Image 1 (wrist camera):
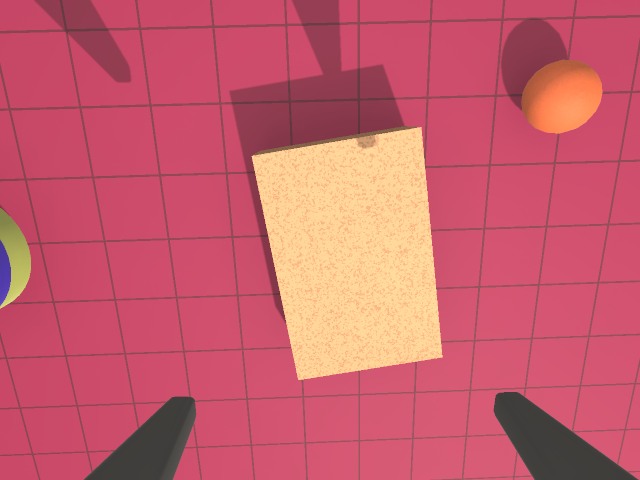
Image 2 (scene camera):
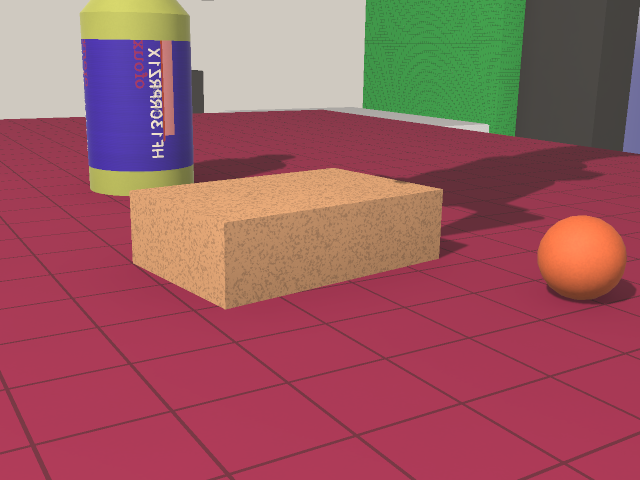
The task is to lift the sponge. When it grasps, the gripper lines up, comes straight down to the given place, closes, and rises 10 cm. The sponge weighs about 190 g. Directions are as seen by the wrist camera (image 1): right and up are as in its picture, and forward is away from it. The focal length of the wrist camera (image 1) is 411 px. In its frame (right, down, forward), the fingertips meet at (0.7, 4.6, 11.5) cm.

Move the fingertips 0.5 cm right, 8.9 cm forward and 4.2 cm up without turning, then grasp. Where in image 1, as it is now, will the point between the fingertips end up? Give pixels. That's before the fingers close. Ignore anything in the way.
(344, 248)

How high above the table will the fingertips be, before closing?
1.1 cm

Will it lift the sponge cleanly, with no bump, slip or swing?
Yes

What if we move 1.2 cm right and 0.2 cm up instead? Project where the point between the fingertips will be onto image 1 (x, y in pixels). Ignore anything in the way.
(387, 396)
